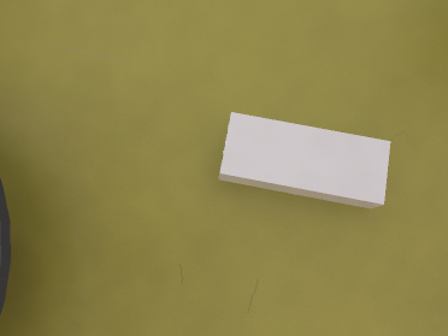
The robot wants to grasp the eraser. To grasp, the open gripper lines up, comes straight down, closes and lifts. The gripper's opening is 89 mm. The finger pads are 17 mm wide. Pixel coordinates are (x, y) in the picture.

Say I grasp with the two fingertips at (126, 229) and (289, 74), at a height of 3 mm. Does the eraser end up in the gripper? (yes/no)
no
